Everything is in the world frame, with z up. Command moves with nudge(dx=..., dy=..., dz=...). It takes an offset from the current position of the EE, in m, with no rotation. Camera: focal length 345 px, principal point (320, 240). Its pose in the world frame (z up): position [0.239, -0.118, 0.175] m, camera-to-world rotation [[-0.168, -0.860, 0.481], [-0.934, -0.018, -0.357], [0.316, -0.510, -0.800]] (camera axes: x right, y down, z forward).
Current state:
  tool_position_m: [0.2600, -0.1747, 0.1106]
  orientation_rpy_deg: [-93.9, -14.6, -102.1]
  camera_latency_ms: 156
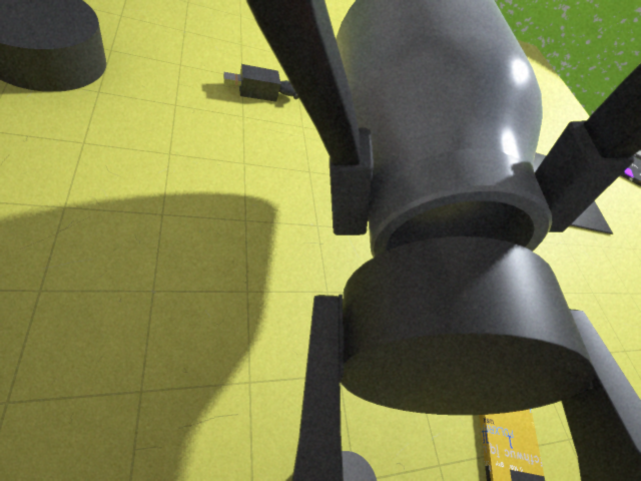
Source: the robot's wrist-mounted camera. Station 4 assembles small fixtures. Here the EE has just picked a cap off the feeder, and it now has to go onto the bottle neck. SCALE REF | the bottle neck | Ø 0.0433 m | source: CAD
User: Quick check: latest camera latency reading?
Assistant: 156 ms
